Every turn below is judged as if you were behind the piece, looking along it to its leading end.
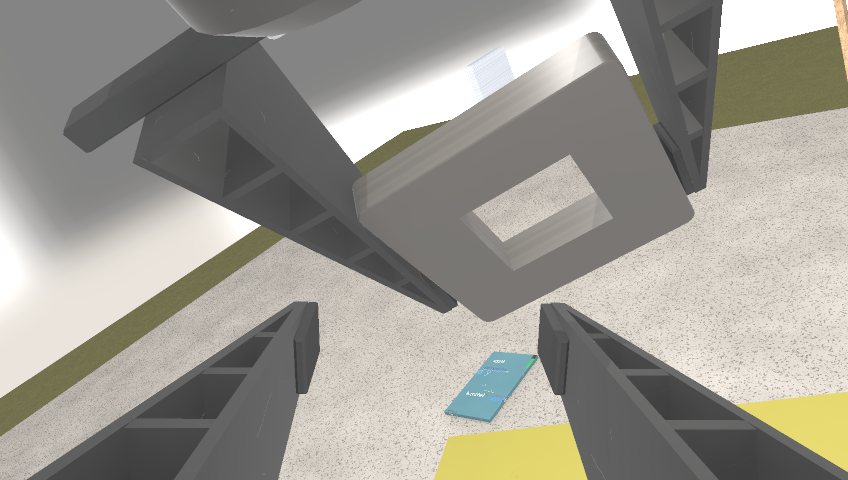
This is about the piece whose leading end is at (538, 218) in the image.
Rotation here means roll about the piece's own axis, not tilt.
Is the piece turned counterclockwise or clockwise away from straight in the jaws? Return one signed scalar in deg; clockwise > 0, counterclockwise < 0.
4
